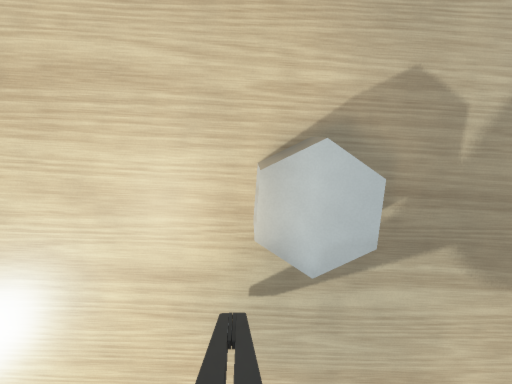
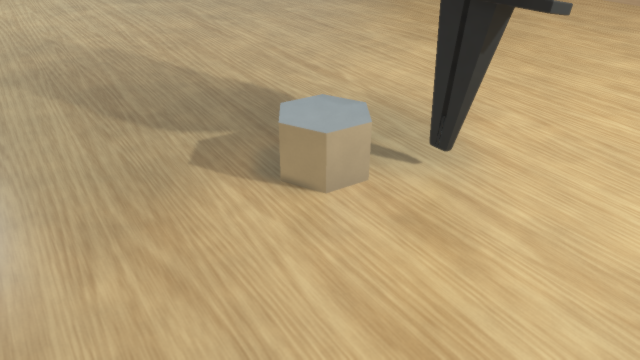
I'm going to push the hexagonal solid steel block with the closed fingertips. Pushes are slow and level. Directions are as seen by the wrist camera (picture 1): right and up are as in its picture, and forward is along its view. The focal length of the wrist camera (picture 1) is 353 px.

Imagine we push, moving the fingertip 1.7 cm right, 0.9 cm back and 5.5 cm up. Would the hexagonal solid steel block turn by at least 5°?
Yes
